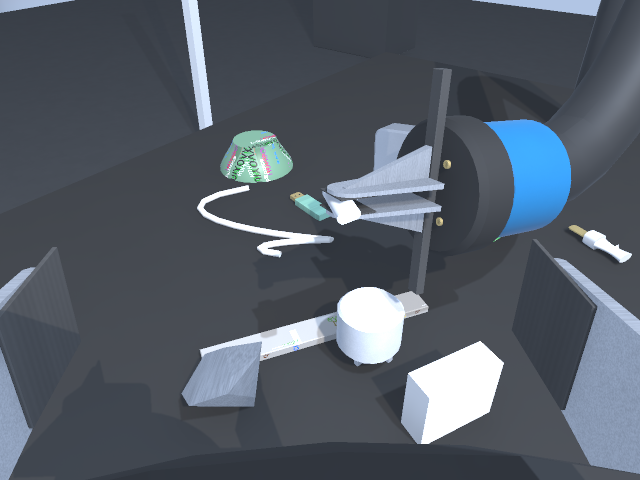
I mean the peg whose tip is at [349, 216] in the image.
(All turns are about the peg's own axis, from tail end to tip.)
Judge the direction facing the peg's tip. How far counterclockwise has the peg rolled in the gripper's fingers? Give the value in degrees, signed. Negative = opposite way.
22
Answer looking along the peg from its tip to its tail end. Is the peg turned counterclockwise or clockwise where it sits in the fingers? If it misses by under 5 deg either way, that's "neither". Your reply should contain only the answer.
Counterclockwise
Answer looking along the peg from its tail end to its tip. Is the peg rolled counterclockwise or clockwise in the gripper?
Clockwise
